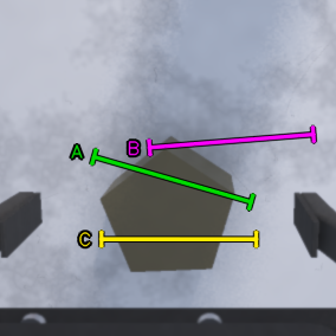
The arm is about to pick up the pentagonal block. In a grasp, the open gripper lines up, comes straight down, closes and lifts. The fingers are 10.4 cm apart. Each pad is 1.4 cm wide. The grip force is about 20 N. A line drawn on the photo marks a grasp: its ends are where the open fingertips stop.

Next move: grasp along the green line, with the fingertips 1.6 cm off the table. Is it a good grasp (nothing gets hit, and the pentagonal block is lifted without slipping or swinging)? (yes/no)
yes
